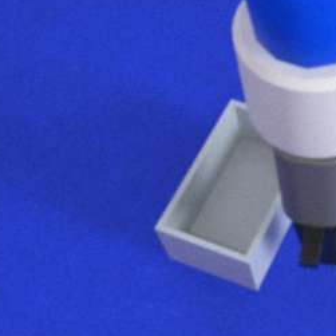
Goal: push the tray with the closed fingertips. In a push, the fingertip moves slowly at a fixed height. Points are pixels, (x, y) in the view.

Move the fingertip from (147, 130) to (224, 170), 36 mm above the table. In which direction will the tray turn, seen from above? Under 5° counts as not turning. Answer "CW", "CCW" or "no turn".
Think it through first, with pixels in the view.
In the view, it goes mostly right.
The center of mass is at (245, 196). Projected to the push's height, it's at (241, 181).
The push's line passes through the center of mass.
Pushing right, through the center of mass, slides it with almost no turn.
Answer: no turn
